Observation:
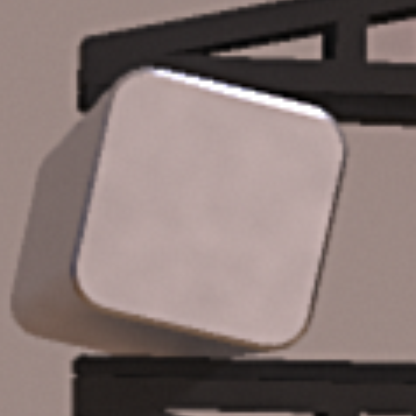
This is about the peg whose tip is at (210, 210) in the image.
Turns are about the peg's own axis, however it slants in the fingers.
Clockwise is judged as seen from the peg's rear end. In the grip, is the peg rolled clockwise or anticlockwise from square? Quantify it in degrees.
anticlockwise, 11°
